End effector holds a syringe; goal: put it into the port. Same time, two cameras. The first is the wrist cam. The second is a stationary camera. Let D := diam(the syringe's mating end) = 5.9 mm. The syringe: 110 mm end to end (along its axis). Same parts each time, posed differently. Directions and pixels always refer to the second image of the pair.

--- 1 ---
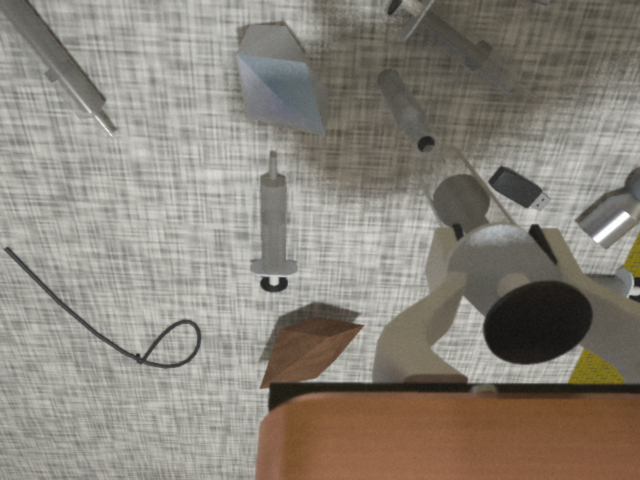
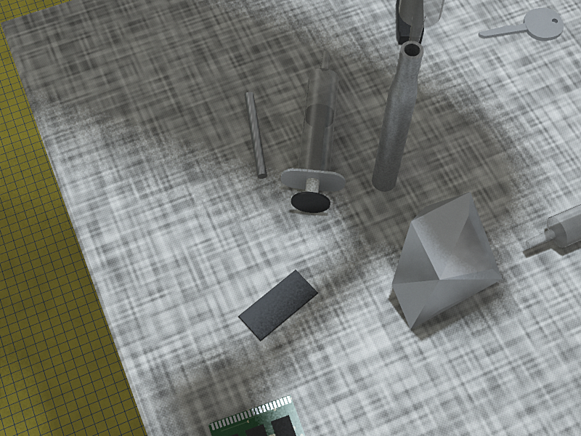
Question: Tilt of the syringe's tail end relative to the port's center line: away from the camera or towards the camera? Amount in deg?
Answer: Away, 0.1°
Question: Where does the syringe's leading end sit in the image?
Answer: (414, 39)
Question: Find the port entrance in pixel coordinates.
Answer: (412, 50)
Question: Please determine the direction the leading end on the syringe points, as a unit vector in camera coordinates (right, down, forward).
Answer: [0.00, 0.46, 0.89]
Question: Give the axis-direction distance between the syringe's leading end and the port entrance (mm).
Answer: 8.0 mm

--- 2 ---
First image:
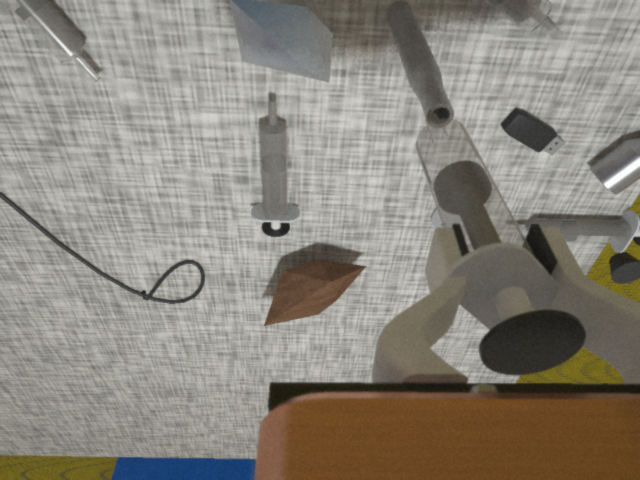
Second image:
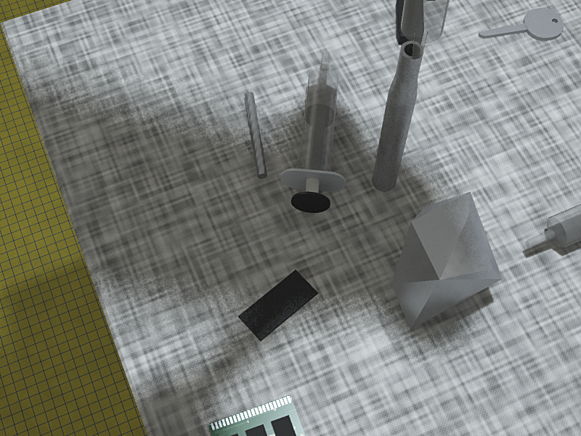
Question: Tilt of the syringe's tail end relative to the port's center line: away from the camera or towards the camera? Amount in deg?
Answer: Away, 0.1°
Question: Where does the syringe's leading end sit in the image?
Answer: (417, 55)
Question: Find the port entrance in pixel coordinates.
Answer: (412, 50)
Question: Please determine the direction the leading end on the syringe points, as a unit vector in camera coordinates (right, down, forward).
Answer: [0.02, 0.47, 0.88]
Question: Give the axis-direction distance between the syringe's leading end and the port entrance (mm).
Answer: 0.2 mm

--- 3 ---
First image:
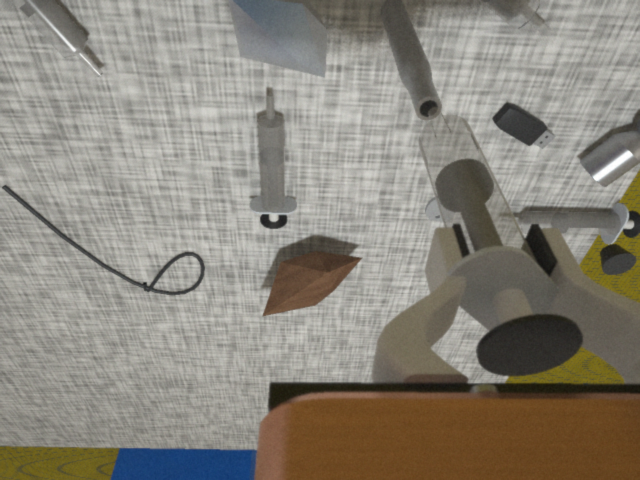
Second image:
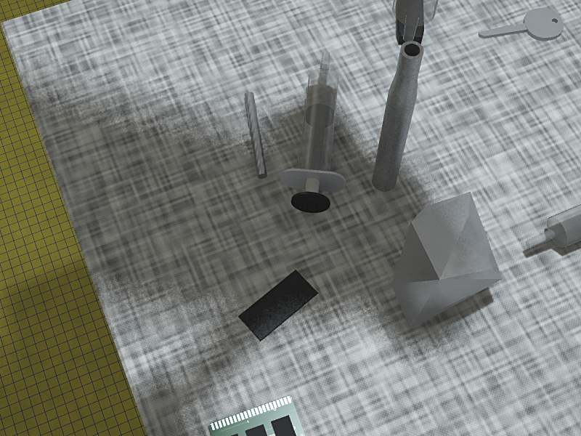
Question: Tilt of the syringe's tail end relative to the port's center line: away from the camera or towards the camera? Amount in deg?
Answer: Away, 0.3°
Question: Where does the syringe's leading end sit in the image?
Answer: (408, 38)
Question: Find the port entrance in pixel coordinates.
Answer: (412, 50)
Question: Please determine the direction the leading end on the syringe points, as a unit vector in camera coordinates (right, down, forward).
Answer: [0.00, 0.47, 0.88]
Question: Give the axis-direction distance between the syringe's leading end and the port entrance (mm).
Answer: 10.5 mm
